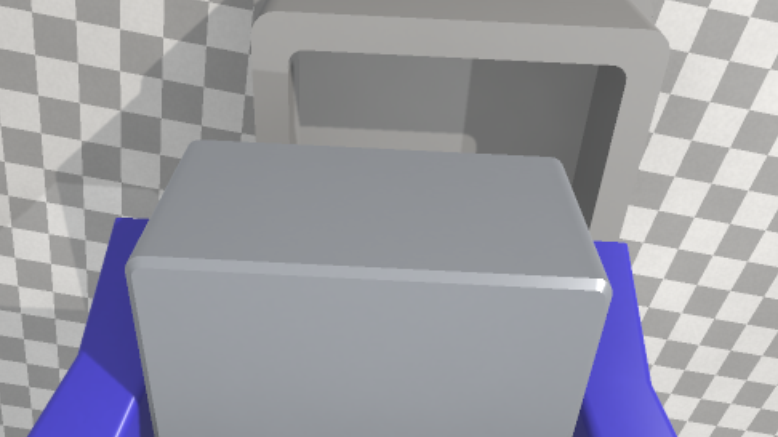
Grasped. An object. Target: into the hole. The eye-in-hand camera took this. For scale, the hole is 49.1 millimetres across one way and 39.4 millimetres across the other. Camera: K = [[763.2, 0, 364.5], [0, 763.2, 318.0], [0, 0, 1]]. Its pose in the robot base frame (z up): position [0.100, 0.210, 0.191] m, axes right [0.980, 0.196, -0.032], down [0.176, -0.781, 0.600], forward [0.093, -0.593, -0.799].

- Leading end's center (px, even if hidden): (369, 272)
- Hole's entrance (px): (444, 182)
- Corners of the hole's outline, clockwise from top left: (287, 49), (630, 66), (574, 291), (292, 277)
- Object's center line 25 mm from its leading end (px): (363, 390)
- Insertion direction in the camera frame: [0.03, -0.60, 0.80]
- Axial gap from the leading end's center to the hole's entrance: 19.1 mm
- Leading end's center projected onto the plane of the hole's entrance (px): (372, 207)
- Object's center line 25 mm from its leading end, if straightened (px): (363, 390)
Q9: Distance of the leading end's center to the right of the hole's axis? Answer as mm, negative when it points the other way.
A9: -11.7
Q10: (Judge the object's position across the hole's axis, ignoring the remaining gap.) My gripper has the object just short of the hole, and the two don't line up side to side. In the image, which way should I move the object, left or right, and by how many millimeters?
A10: Right, 11.7 mm
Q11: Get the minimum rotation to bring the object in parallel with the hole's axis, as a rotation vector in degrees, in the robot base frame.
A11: [0, 0, 0]
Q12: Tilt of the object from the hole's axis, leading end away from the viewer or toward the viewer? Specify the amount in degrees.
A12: Away, 0.1 deg
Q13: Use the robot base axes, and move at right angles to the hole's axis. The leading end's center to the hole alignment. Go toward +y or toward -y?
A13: +y
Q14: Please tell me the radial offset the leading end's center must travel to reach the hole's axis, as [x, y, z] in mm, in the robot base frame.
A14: [10.3, 6.8, 0.0]
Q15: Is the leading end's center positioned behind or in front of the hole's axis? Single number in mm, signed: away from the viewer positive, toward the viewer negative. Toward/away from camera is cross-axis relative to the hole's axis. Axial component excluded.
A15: 4.0
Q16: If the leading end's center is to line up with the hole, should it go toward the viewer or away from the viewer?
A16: Toward
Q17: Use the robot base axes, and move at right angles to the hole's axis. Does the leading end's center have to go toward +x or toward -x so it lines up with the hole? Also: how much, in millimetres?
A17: +x, 10.3 mm
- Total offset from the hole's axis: 12.4 mm
